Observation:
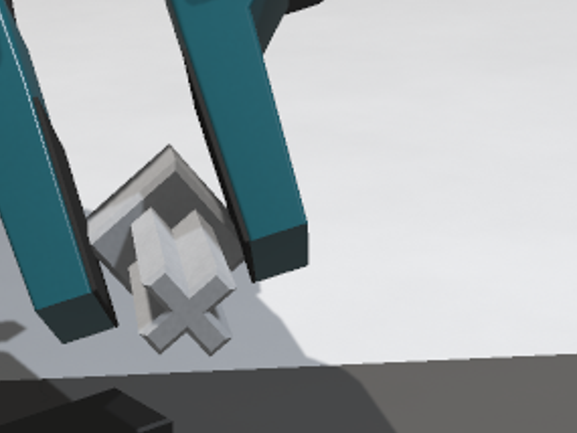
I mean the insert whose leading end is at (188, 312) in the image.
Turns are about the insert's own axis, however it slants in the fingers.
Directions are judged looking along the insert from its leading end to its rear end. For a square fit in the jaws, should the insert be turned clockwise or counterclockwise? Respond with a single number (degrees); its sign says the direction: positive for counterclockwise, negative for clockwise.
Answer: -24
